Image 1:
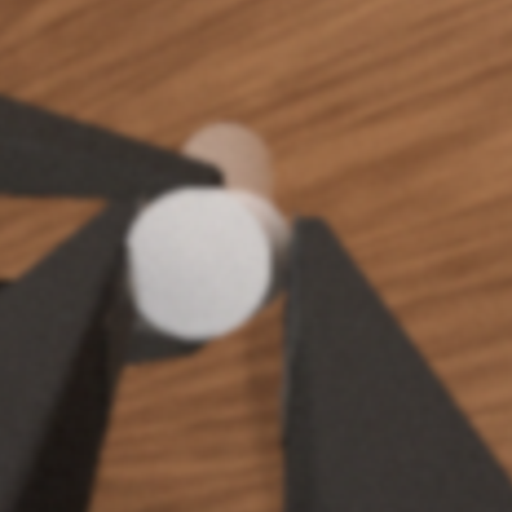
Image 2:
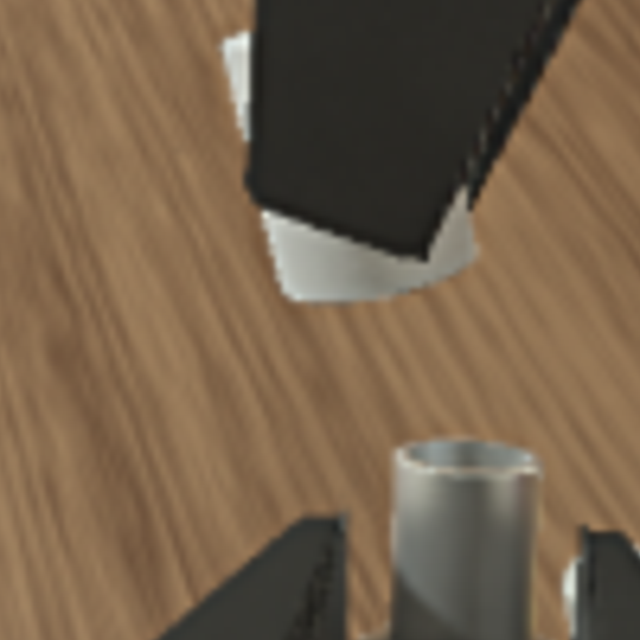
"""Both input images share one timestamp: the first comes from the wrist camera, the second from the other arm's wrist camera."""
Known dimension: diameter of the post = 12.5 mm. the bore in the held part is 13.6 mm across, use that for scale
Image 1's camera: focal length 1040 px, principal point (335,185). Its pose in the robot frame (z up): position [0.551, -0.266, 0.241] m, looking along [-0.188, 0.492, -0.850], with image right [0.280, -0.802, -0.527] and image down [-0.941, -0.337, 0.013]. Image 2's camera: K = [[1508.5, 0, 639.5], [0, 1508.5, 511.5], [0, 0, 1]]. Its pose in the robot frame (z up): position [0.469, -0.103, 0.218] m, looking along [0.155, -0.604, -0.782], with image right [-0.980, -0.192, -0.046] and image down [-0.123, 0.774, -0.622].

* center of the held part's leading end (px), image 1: (232,254)
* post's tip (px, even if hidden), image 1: (202,282)
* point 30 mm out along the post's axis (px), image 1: (185,360)
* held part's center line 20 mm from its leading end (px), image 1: (196,263)
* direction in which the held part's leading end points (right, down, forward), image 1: [0.10, 0.02, 0.99]
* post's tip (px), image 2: (469,455)
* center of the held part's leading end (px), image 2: (380,272)
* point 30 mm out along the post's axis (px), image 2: (488,86)
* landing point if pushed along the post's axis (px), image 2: (375,436)
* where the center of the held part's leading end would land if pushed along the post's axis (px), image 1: (235,227)

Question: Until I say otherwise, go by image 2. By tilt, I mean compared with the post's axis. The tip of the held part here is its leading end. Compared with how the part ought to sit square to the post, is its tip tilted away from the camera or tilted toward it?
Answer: Away from the camera

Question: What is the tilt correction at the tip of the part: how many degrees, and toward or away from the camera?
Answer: 9° toward the camera

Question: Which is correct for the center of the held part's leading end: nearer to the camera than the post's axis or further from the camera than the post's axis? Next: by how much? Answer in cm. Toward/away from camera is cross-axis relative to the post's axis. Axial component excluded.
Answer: further, 0.52 cm

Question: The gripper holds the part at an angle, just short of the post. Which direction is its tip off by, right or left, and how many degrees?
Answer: Right, 14 degrees

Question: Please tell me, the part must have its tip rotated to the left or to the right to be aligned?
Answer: To the left.

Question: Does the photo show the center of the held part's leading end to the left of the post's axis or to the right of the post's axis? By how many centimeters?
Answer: left, 0.80 cm

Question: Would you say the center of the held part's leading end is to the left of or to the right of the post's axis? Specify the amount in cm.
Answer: left, 0.80 cm

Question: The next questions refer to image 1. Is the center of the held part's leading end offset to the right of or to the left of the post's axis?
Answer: right

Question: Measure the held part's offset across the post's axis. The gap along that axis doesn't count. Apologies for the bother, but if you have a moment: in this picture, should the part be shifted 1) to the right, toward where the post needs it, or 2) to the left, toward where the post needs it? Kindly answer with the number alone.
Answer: 2

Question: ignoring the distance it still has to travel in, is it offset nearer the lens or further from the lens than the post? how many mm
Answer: nearer the lens, 9.0 mm

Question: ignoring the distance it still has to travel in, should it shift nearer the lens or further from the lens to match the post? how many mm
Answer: further from the lens, 9.0 mm
